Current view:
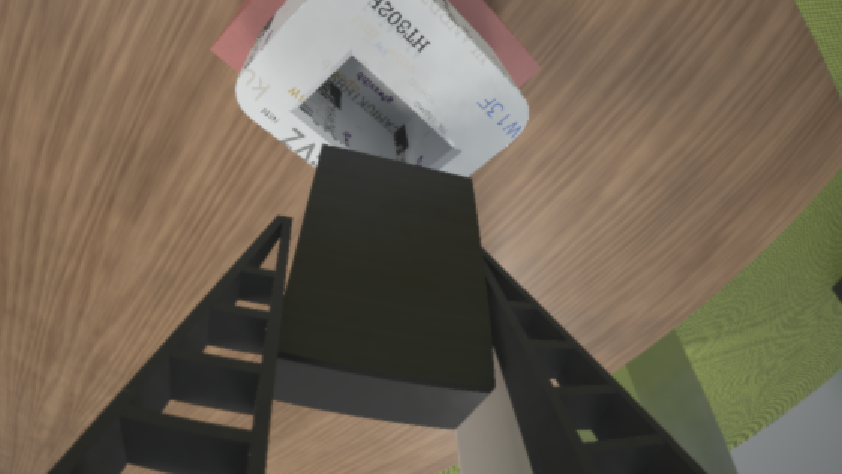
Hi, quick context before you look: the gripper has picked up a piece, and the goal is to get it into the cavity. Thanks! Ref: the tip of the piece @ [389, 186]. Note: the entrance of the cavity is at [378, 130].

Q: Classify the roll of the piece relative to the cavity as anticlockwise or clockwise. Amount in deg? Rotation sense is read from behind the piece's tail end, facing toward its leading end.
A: Anticlockwise, 32 degrees
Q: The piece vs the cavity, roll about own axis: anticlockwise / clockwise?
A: Anticlockwise
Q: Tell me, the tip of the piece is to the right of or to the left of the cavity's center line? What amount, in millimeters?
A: Right, 2 mm
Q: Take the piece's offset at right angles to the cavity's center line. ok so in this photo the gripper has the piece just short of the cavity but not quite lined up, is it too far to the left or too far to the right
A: too far to the right
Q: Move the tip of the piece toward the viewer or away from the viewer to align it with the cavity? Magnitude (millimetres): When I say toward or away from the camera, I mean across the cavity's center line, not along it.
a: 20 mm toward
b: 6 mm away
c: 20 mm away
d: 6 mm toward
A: d
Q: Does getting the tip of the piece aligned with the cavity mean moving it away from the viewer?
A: No
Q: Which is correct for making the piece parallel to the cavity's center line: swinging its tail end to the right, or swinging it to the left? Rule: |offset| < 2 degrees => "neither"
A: Right
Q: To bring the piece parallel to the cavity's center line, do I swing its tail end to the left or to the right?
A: Right
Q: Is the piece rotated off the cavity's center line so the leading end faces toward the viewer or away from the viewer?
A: Toward
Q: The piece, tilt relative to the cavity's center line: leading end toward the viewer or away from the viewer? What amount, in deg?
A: Toward, 2 degrees
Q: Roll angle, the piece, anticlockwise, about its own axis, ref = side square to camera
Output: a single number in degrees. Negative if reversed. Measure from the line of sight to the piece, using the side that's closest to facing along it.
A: -12
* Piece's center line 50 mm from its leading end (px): [379, 331]
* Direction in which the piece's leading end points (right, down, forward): [0.11, -0.57, 0.81]
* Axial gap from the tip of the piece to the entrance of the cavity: 22 mm
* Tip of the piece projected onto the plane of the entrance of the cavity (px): [385, 145]
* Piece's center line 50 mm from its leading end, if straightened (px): [402, 326]
